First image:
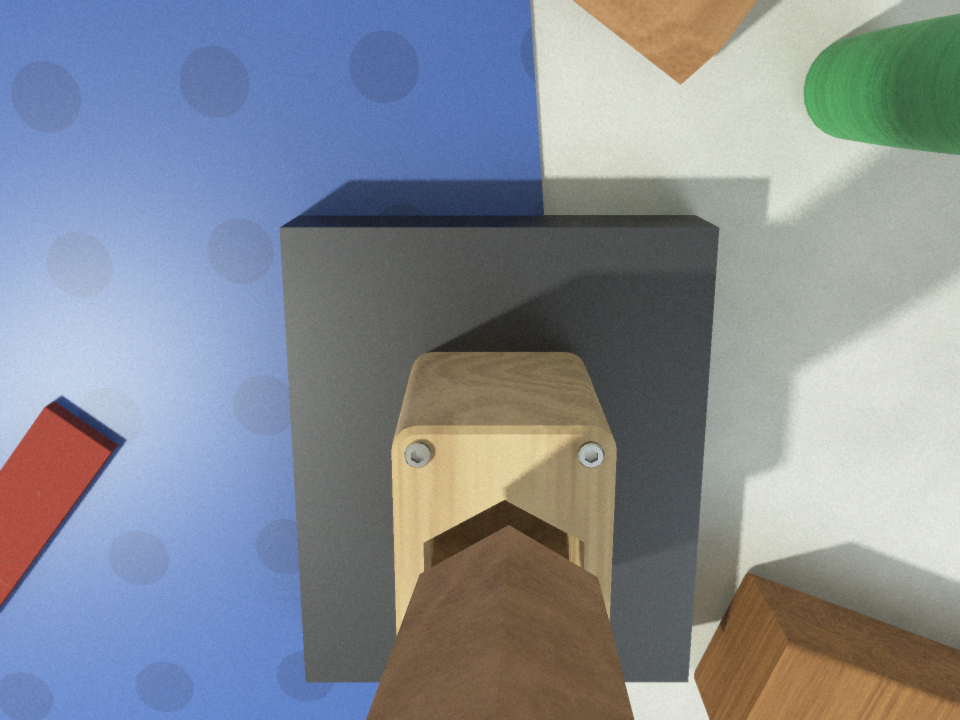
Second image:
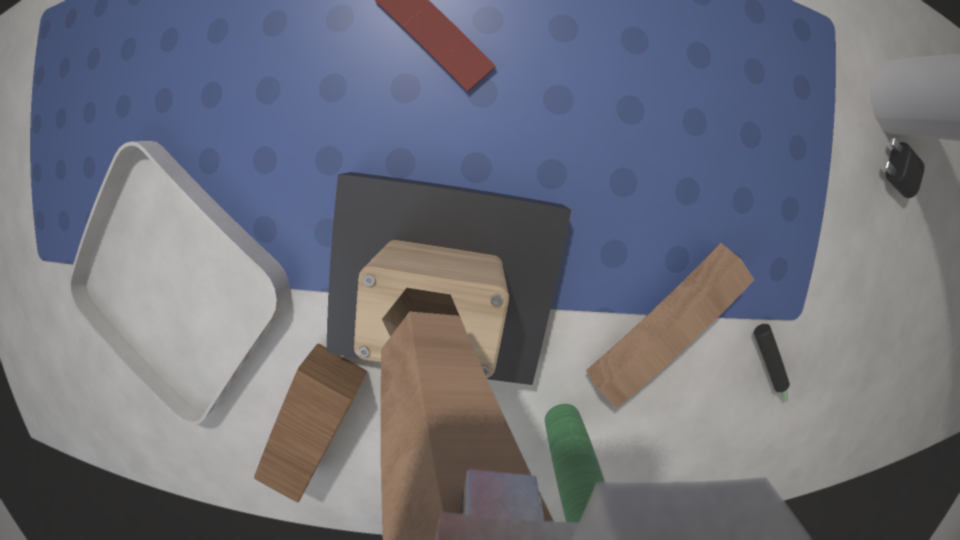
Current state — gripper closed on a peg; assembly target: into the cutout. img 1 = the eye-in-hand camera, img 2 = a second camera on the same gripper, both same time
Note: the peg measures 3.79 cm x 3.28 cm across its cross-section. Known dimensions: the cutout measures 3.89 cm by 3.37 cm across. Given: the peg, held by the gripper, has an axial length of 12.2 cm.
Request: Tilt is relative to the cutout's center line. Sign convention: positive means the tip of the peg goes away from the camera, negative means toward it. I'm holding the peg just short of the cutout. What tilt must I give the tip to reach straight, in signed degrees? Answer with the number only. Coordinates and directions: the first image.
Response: -11
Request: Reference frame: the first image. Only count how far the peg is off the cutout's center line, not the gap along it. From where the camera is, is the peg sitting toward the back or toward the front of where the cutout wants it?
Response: front
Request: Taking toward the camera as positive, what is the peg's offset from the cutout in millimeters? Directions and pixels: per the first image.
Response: 5 mm
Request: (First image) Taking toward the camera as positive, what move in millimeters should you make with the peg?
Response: -5 mm
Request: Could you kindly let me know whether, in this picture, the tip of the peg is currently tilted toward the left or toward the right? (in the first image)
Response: The tip is tilted toward the right.
